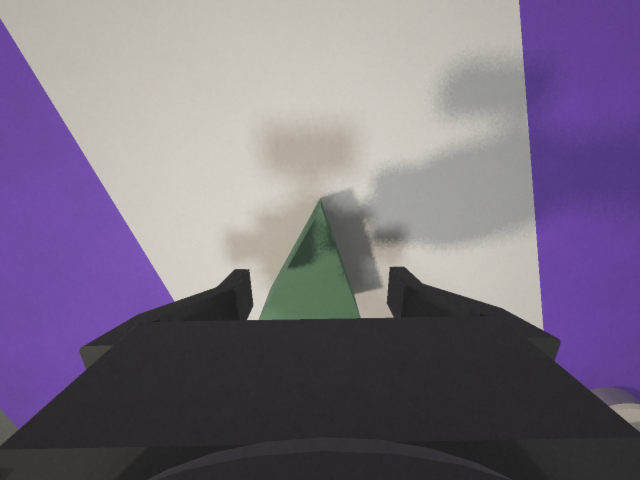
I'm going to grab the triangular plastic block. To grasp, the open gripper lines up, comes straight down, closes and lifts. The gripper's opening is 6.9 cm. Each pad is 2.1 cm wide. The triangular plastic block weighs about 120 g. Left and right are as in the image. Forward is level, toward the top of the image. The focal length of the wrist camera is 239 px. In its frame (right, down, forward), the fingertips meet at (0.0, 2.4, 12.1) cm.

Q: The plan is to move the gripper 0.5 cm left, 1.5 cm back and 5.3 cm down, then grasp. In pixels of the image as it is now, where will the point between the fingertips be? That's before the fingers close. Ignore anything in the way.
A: (311, 269)

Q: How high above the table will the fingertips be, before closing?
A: 2.4 cm

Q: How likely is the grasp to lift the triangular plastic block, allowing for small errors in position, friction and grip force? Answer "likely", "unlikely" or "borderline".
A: likely

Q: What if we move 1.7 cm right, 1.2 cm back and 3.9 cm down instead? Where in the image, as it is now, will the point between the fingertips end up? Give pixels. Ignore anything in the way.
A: (345, 273)

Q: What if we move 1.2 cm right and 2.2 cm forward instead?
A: (344, 244)

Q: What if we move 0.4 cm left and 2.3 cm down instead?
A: (313, 267)

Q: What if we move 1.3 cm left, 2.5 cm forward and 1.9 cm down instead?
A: (296, 228)

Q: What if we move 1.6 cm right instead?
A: (351, 286)

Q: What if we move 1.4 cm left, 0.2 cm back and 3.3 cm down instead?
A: (296, 264)

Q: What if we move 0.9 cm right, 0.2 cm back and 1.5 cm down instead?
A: (335, 276)

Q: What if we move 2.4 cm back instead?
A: (319, 326)
